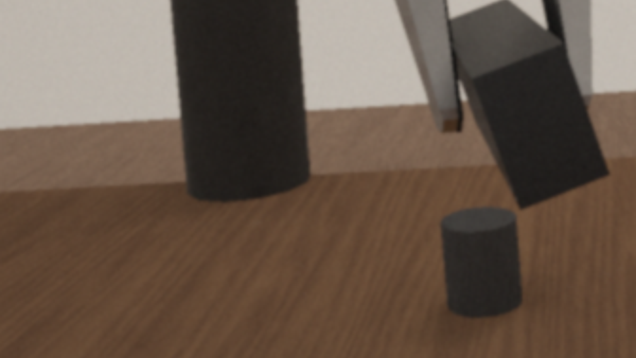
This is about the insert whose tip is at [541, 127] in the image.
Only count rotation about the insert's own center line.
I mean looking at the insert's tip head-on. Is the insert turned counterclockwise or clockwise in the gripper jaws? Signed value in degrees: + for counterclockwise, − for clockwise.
16
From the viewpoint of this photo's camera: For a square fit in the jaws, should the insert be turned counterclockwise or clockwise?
clockwise
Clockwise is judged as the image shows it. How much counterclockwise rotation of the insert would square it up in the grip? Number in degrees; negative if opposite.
-16
